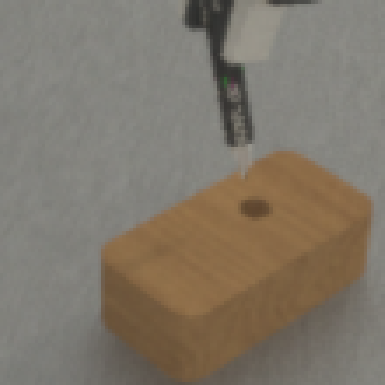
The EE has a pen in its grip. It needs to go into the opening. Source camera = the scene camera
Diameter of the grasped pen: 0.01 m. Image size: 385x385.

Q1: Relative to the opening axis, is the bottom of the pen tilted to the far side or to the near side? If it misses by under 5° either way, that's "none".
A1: Far side
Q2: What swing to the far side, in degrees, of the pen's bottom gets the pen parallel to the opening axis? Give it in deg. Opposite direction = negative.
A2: -8
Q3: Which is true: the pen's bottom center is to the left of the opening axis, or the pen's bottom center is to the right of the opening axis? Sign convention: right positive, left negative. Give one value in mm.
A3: -3.8
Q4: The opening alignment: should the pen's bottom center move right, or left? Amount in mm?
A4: Right, 3.8 mm
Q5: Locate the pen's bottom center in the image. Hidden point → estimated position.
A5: (246, 180)
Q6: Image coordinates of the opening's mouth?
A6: (255, 207)
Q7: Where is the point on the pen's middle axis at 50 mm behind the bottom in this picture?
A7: (228, 69)
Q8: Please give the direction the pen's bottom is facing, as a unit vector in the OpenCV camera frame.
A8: [0.10, 0.69, 0.71]
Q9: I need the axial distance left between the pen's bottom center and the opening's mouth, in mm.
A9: 12.7 mm
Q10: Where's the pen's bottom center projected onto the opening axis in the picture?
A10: (257, 178)
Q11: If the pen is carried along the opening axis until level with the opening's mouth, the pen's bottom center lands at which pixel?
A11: (244, 209)
